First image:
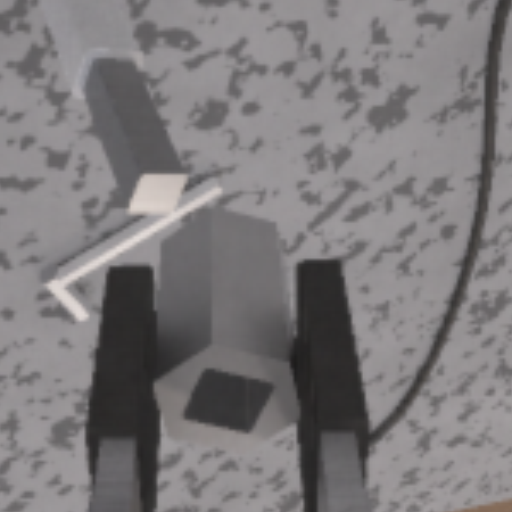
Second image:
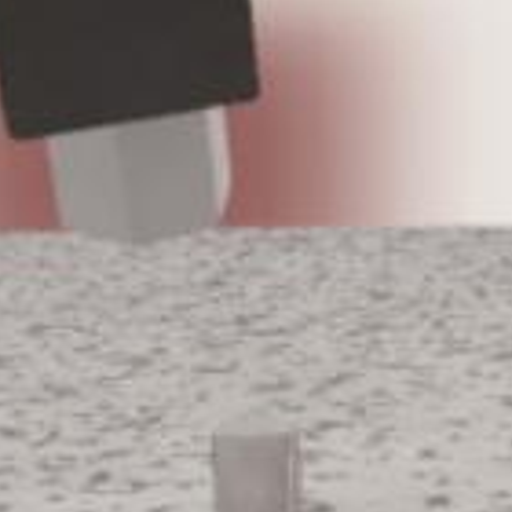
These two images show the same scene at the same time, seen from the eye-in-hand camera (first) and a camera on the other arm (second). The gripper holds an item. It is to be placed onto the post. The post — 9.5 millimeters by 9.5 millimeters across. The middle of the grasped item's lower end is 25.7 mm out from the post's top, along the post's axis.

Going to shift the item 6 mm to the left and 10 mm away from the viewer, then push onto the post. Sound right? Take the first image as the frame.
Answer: No. Tilt the item's tail end 17.0° to the right and 12.8° away from the viewer, pivoting on its leading end. Then make that move, and guide it straight on.
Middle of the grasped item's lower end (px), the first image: [224, 256]
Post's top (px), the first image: [157, 194]
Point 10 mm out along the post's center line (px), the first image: [174, 234]
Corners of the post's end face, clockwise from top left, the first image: [141, 174], [188, 174], [173, 213], [126, 214]
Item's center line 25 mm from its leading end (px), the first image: [227, 392]
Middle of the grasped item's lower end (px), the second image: [147, 206]
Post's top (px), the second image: [256, 426]
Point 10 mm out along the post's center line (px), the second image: [252, 341]
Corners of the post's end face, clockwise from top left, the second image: [222, 419], [300, 418], [290, 434], [210, 434]
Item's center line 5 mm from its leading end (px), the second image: [142, 165]
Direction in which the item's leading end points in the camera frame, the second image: [0.06, 0.77, 0.64]
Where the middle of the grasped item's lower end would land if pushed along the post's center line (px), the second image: [160, 428]
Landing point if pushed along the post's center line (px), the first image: [174, 146]

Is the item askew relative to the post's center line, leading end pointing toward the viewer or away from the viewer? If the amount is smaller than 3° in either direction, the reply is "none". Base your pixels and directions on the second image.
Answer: Away
